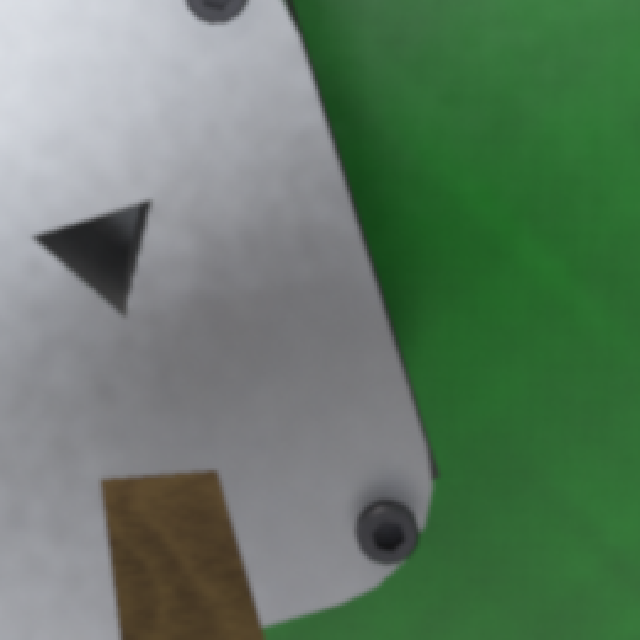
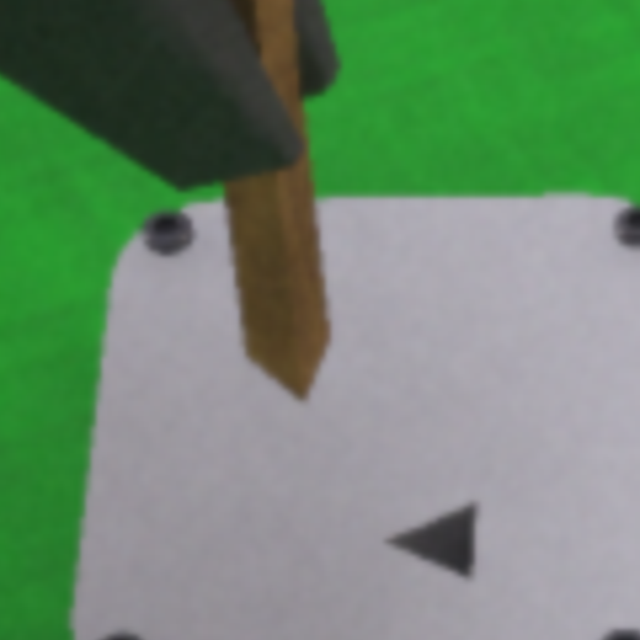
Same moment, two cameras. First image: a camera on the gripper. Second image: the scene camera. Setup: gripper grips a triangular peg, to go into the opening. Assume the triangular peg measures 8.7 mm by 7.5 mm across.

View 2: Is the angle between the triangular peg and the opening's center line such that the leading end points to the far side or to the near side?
far side

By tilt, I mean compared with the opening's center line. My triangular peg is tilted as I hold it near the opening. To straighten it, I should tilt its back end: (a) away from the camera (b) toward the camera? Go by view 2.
a

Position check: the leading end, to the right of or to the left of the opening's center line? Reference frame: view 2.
left

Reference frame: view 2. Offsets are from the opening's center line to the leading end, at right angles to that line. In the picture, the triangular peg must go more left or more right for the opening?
More right

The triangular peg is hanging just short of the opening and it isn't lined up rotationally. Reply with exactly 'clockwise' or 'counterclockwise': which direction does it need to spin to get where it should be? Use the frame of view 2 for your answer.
counterclockwise

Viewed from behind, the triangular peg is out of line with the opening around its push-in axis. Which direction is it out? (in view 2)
Clockwise
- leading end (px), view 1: (160, 506)
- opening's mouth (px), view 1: (102, 252)
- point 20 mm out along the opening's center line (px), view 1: (96, 323)
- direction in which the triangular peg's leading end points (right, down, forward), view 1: [-0.07, -0.14, 0.99]
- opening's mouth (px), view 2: (444, 540)
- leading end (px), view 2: (293, 366)
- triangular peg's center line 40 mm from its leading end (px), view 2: (259, 90)
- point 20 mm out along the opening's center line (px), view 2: (430, 403)
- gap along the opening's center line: 27 mm
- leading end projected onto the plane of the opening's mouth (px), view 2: (315, 549)
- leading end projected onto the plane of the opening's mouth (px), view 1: (160, 386)
